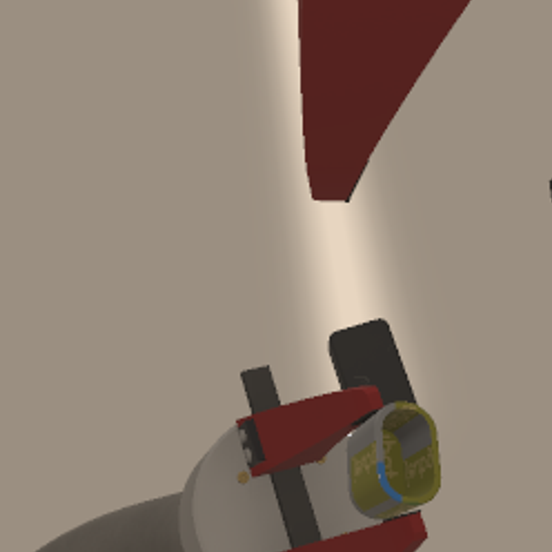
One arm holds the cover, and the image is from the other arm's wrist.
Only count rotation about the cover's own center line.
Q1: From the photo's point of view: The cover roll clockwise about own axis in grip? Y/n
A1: Yes
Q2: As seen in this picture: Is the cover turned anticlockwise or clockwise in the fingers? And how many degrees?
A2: Clockwise, 17°
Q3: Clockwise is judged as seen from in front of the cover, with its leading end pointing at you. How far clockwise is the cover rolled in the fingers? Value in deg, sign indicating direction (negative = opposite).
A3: 17
